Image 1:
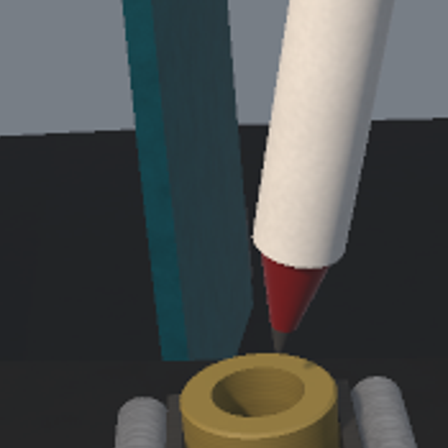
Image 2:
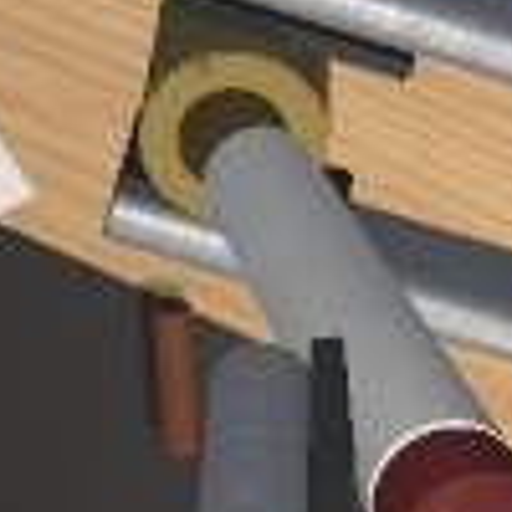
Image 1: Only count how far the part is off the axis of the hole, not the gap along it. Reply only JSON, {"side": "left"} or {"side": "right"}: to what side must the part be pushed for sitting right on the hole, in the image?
{"side": "left"}
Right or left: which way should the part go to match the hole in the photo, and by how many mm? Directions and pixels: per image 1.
Left, 2.8 mm
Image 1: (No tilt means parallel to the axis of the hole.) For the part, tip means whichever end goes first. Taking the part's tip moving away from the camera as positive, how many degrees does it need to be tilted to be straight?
-9°
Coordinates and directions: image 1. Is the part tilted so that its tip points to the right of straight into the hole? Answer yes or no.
no
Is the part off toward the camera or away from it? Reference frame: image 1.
away
